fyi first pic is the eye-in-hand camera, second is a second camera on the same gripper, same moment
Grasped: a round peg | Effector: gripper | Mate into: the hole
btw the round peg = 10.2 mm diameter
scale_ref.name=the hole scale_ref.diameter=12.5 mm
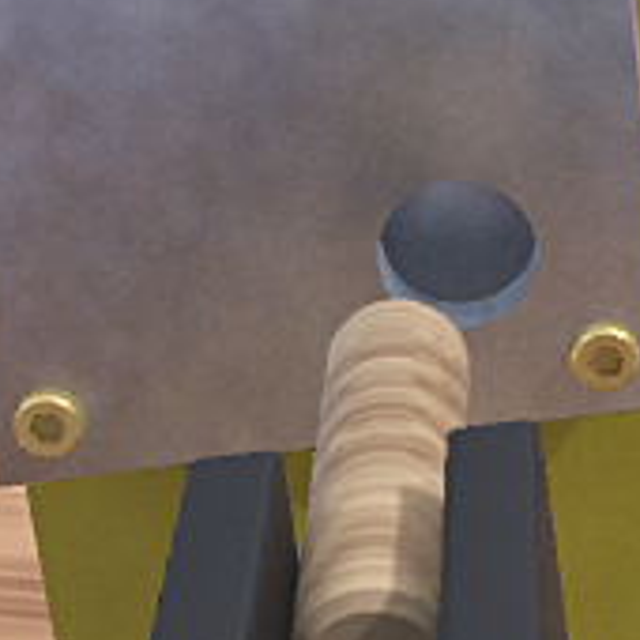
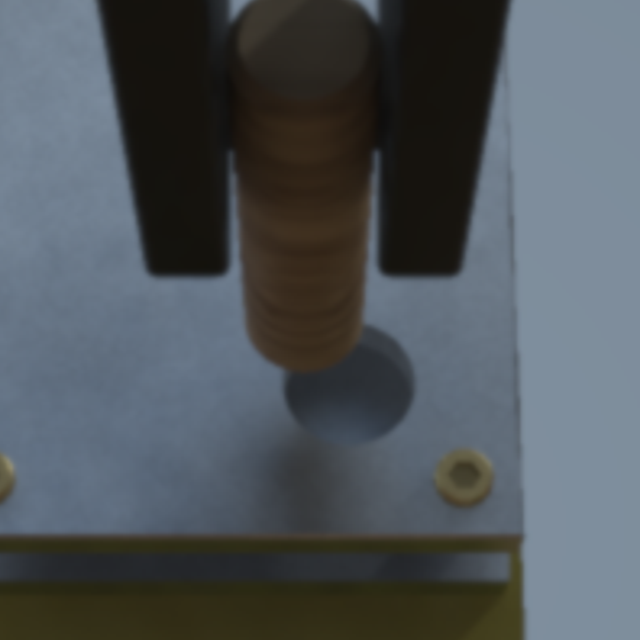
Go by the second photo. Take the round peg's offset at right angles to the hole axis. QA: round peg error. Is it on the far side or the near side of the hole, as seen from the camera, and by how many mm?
Near side, 1 mm
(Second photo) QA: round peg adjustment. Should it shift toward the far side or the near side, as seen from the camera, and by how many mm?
Far side, 1 mm
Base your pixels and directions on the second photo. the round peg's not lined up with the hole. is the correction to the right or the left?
to the right
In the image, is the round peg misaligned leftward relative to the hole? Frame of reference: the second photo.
Yes
